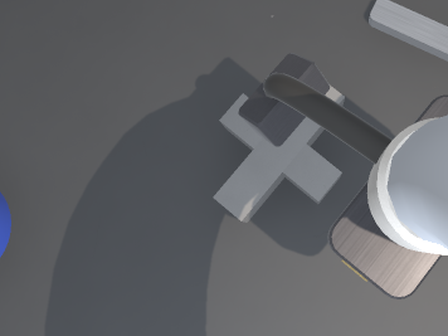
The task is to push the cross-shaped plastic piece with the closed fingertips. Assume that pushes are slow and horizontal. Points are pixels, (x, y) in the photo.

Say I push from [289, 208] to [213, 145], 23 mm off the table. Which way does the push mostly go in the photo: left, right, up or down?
left

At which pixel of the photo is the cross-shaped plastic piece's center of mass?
[281, 149]

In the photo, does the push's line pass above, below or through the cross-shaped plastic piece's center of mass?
Below it

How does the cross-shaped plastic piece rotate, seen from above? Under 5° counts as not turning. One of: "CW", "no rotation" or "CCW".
CW
